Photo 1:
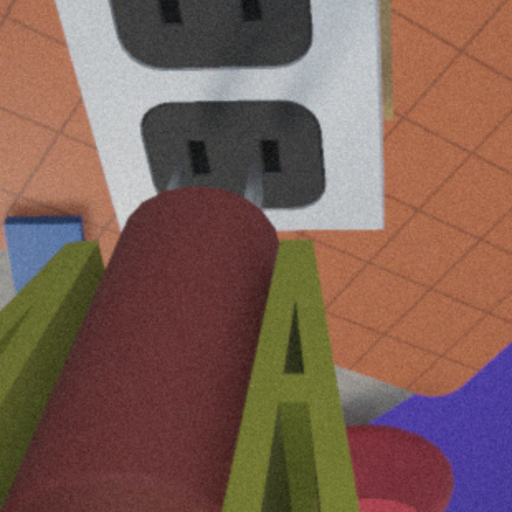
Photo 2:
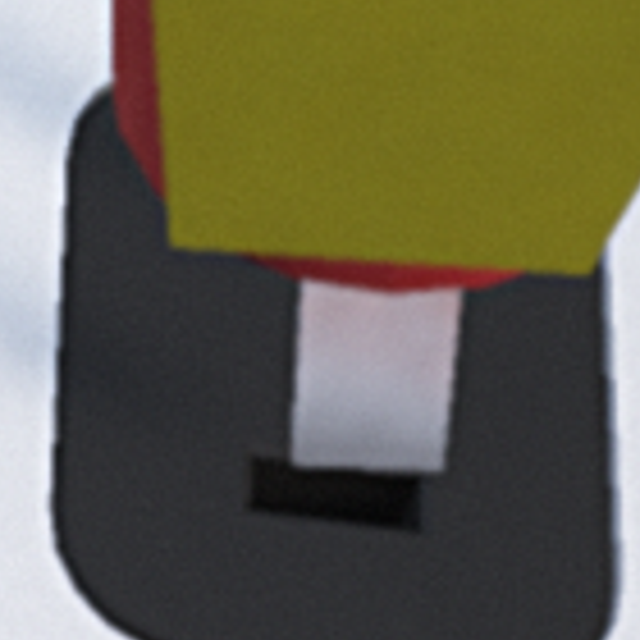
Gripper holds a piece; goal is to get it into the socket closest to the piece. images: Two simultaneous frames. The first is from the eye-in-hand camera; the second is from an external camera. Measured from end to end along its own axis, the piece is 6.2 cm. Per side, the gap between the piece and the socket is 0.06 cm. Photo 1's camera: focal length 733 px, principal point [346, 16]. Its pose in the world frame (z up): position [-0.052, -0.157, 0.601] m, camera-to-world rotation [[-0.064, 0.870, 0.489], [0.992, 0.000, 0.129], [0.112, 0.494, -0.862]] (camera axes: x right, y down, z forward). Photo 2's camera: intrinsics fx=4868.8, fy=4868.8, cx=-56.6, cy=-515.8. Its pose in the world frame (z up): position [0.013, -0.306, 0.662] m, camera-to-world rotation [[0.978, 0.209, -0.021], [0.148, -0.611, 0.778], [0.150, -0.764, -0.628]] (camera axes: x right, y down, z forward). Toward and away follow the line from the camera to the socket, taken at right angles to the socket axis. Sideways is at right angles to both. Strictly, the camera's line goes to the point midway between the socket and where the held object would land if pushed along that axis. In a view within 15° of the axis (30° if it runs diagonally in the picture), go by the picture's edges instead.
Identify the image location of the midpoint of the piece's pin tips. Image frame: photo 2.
[365, 334]
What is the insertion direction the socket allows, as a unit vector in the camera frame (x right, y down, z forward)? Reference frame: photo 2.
[-0.14, 0.66, 0.74]
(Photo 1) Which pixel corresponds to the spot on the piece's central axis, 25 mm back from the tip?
[192, 282]
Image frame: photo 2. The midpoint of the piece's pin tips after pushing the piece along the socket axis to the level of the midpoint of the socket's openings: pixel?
[341, 395]
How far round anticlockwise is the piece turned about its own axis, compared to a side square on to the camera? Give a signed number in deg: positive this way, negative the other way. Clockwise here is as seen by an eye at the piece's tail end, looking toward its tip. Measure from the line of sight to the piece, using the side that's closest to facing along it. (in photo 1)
18.8
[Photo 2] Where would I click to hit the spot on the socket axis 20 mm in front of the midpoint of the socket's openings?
[436, 105]
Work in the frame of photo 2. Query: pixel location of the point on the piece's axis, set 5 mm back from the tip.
[370, 264]
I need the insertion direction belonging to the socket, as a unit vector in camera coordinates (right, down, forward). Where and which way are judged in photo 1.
[0.03, -0.50, 0.86]
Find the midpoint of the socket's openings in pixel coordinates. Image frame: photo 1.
[234, 158]
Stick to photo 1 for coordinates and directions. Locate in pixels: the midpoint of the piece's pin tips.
[220, 179]
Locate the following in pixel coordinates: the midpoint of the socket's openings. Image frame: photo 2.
[338, 362]
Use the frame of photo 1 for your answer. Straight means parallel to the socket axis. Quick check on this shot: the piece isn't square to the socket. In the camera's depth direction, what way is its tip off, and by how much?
Away from the camera, 9.7°
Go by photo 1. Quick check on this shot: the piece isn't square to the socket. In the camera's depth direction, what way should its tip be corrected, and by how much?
Toward the camera, 9.7°
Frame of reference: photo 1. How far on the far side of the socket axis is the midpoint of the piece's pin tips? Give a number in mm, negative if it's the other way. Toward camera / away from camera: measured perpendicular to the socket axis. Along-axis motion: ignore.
0.7
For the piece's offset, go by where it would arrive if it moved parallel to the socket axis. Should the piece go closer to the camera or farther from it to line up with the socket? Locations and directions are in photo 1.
Closer
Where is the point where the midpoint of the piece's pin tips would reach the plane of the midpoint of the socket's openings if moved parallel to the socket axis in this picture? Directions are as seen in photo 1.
[225, 159]
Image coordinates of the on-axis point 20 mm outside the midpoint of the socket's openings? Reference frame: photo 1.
[212, 247]
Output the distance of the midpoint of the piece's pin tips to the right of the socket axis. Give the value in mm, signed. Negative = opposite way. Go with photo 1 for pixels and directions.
-1.6
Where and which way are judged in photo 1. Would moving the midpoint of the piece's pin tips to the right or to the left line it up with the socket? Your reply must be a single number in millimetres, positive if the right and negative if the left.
1.6
